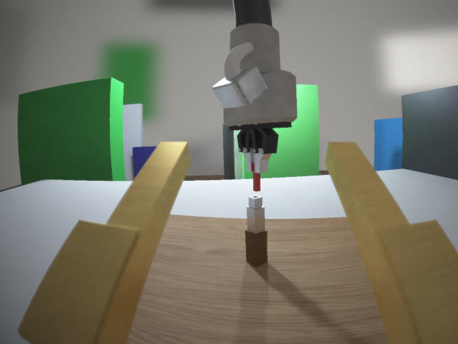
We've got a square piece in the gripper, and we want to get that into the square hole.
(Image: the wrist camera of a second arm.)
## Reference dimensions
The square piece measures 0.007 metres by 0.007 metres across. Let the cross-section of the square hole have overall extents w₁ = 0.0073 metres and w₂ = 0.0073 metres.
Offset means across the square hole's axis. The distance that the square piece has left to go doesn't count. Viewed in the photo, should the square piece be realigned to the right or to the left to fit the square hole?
Left
